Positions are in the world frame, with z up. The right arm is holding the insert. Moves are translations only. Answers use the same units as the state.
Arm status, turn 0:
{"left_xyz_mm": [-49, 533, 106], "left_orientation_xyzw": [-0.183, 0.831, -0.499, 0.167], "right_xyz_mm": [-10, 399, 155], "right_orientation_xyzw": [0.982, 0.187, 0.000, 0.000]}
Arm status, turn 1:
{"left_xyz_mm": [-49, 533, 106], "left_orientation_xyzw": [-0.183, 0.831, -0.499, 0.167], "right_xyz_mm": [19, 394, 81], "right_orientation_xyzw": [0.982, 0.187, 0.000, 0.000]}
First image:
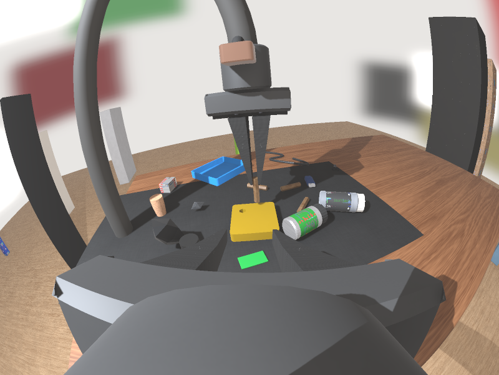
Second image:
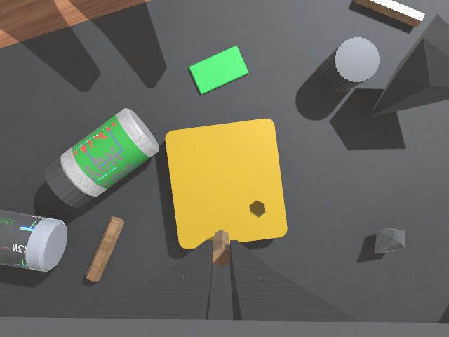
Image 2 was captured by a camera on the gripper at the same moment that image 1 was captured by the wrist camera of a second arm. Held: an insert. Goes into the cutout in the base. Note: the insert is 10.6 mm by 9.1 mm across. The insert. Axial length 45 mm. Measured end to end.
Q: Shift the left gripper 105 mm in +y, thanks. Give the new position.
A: [-49, 638, 106]
